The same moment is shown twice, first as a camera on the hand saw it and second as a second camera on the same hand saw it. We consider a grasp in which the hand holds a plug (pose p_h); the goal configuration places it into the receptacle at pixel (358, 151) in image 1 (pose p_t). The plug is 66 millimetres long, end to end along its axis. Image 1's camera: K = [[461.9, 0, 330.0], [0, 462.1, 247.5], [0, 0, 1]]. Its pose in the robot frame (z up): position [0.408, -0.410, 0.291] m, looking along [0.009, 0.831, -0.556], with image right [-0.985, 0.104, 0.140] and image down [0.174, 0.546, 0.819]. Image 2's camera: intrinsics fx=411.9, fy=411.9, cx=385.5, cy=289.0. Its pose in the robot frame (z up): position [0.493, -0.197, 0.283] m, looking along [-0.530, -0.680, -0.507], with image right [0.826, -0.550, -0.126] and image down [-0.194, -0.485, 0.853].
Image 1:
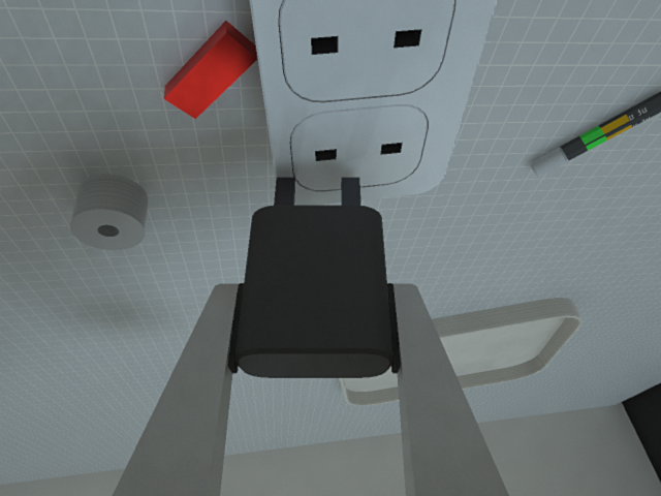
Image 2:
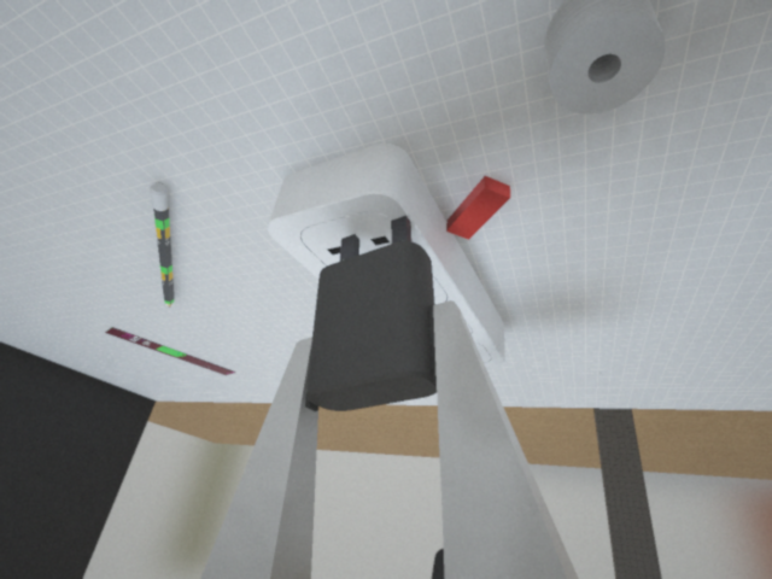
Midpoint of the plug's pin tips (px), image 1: [318, 180]
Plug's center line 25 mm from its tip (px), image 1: [317, 239]
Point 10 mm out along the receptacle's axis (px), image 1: [364, 173]
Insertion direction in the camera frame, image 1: [-0.14, -0.82, 0.56]
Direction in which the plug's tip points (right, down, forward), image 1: [0.00, -0.83, 0.56]
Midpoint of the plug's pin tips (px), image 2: [375, 229]
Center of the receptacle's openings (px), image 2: [357, 246]
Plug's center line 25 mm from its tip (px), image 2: [374, 282]
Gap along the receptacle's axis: 2.1 mm
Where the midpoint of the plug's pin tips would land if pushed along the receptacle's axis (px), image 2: [375, 225]
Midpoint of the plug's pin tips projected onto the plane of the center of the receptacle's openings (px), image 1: [317, 175]
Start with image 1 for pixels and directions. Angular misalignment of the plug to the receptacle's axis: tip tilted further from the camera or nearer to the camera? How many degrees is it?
1° further
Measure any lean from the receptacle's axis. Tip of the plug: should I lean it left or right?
Left.
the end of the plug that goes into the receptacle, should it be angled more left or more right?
left
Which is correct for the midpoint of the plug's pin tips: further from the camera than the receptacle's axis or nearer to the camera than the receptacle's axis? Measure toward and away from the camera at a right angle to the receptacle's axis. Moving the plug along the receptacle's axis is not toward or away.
Further
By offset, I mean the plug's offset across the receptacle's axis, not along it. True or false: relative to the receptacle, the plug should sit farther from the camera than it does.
False
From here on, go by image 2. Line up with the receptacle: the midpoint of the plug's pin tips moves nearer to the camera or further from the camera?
Further
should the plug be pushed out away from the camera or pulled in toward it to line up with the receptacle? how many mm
pushed out away from the camera, 15.8 mm
